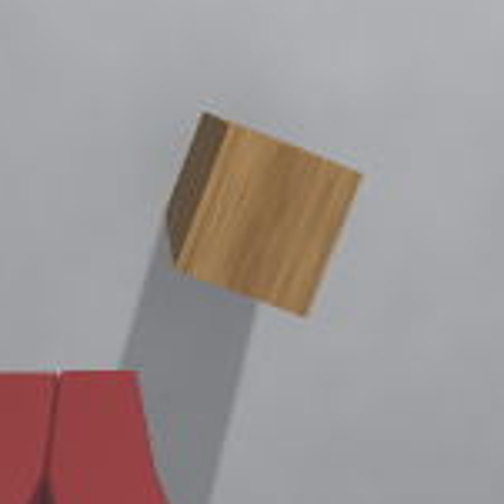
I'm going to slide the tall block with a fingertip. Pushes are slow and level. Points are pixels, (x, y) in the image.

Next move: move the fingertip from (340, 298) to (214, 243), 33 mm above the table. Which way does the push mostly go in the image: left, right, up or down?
left

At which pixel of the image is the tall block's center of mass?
(246, 197)

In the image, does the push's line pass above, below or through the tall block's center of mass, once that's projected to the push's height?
Below it

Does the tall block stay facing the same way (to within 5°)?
No
